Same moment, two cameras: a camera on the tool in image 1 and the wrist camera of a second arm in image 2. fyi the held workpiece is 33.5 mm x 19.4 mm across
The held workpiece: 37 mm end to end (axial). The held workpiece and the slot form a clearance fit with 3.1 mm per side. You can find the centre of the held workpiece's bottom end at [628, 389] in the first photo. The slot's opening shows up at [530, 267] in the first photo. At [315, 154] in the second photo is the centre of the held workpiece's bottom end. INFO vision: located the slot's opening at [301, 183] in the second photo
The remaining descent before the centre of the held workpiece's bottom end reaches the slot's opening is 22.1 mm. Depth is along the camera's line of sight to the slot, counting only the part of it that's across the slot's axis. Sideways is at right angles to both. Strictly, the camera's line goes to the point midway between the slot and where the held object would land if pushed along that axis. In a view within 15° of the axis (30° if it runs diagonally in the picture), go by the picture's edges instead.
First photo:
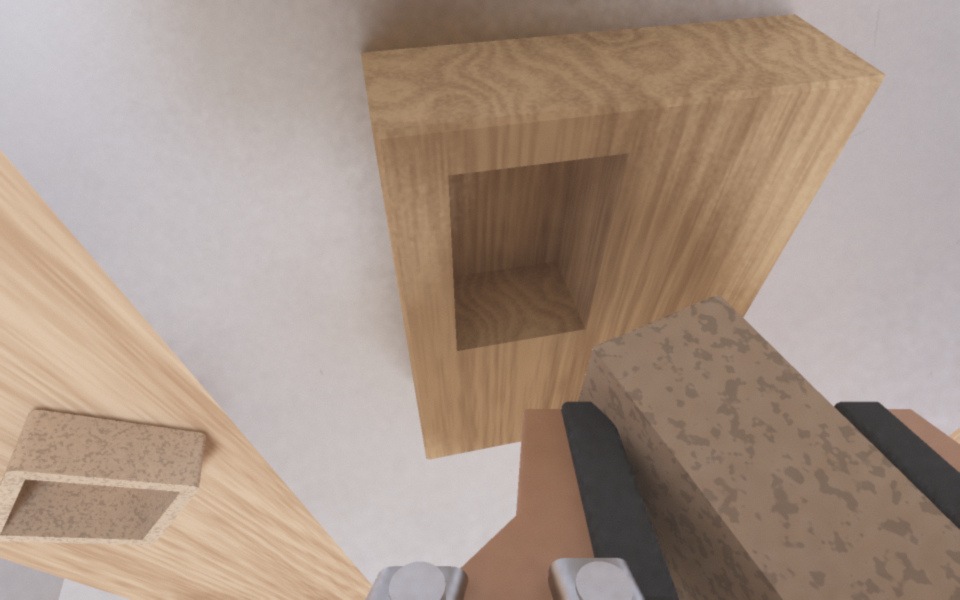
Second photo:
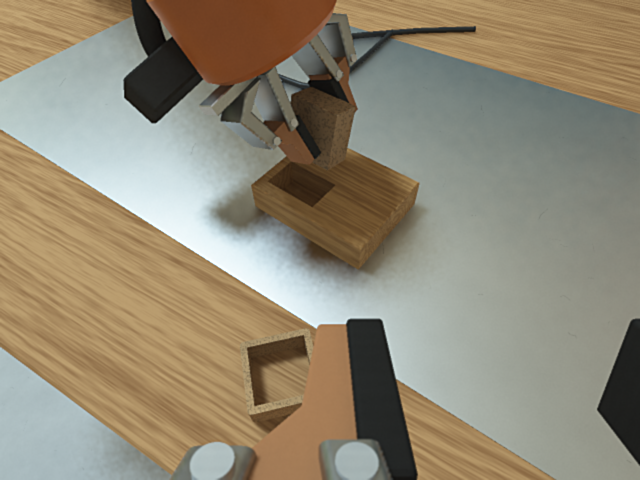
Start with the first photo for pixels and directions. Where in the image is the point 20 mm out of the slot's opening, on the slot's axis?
[568, 366]
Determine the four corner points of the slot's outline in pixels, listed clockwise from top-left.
[448, 175], [628, 153], [585, 329], [456, 351]
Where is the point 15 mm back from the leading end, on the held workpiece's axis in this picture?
[696, 478]
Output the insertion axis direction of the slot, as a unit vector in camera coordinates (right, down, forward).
[-0.21, -0.74, 0.64]
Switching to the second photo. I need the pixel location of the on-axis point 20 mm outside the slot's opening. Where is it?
[299, 161]
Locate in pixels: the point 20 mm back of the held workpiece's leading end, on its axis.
[319, 126]
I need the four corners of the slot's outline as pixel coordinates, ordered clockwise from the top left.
[267, 181], [291, 161], [335, 185], [312, 207]
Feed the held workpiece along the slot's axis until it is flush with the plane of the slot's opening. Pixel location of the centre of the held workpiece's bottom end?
[316, 179]
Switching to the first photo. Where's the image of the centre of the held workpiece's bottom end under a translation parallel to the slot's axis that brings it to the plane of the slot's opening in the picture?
[579, 282]
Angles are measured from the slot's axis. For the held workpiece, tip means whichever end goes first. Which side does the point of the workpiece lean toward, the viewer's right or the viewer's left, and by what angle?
The viewer's left, 12°
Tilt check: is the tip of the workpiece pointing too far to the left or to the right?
left
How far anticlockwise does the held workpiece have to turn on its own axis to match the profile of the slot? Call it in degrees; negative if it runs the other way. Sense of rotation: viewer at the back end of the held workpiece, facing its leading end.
0
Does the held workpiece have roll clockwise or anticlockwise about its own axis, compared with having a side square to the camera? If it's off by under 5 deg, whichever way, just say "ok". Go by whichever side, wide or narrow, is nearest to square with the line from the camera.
Clockwise
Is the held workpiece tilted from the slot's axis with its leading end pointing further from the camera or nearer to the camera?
Nearer
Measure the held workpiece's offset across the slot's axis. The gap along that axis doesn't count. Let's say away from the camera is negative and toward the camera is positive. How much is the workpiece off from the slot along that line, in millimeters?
-8.8 mm
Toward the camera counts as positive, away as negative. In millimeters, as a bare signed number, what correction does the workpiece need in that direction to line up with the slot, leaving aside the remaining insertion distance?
8.8
